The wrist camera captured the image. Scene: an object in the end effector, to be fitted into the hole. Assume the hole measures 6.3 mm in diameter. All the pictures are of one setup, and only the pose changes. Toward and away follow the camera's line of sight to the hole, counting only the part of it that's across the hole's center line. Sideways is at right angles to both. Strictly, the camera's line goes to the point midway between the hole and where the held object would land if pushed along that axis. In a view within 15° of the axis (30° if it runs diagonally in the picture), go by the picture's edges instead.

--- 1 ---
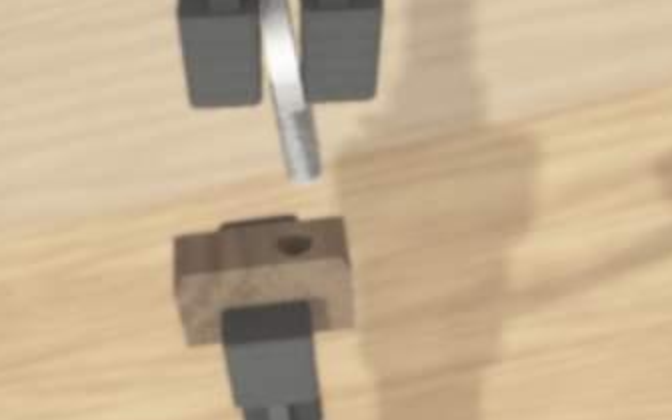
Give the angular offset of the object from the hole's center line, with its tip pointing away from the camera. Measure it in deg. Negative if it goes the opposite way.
+2.3

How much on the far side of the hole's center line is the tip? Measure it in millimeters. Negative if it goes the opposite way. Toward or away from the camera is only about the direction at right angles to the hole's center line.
+0.1

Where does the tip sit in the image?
(304, 172)

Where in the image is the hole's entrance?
(293, 242)

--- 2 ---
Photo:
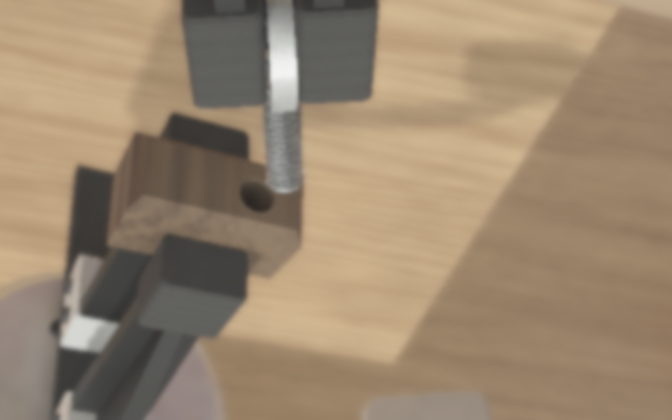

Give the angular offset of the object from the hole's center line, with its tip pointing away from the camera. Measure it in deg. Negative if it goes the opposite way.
-7.5

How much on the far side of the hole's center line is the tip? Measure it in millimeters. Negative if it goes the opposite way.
-1.1

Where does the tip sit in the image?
(284, 181)

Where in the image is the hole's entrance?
(257, 195)

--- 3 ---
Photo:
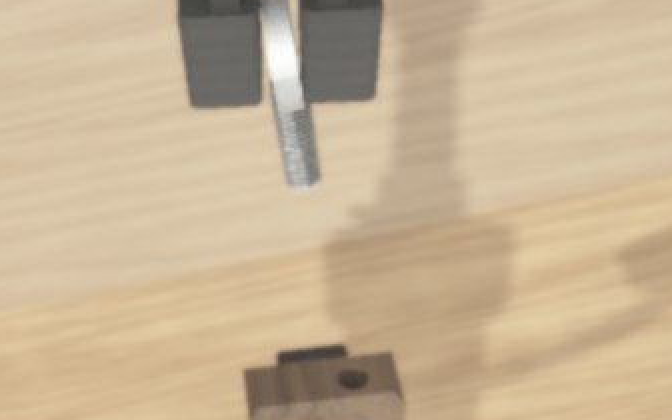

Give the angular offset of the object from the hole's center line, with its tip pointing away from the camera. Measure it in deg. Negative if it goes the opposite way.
+0.5

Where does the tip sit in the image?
(303, 179)

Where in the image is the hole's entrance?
(352, 377)
